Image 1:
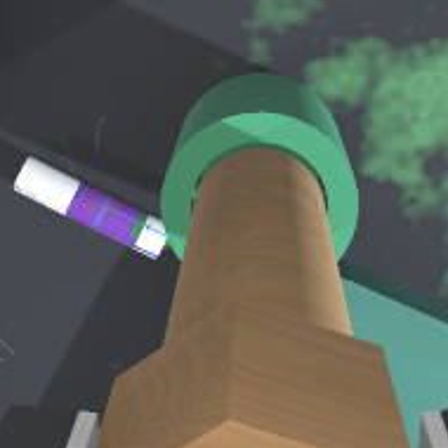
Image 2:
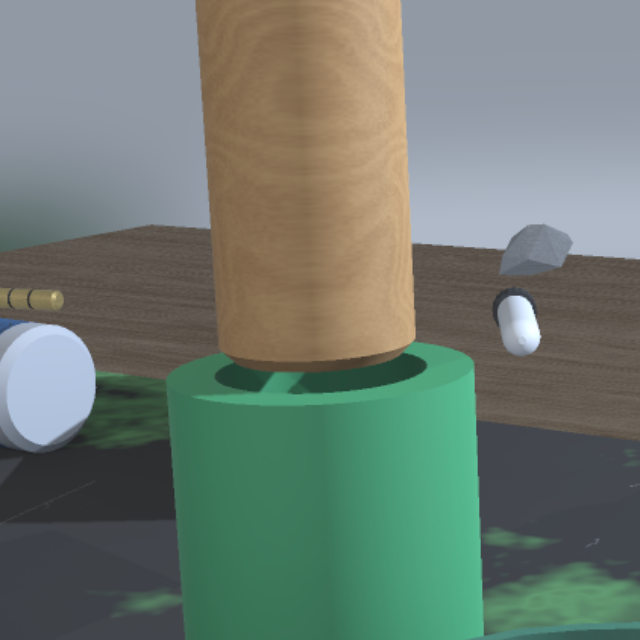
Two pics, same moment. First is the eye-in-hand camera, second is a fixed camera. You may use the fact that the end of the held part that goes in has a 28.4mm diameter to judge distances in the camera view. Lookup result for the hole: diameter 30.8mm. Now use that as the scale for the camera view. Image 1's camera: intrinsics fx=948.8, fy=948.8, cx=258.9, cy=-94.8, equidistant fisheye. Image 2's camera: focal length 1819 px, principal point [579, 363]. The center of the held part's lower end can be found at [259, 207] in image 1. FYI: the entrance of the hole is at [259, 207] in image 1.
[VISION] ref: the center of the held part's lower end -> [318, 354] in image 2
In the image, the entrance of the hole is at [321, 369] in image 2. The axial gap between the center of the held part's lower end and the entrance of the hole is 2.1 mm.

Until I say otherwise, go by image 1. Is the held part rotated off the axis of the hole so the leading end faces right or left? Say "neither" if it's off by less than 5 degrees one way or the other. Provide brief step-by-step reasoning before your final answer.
Leading end at [259, 207]
50 mm back along its center line: [259, 296]
If it were straight, that would be at [259, 296]
The difference has a component of 0.2 px left
At about 5.87 px/mm, that's 0.2 / 5.87 = 0.0 mm
Its rear end leans asin(0.0 / 50) = 0° that way
Final answer: neither
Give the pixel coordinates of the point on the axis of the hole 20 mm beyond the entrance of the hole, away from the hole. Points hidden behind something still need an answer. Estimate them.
[259, 238]
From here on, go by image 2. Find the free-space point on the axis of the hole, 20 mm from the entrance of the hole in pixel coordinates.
[314, 233]
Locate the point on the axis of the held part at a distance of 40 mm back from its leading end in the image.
[302, 77]
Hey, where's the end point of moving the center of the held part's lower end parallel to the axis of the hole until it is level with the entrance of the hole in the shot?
[319, 368]
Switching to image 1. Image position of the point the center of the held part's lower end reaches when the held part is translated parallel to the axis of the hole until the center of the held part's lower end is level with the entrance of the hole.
[259, 204]
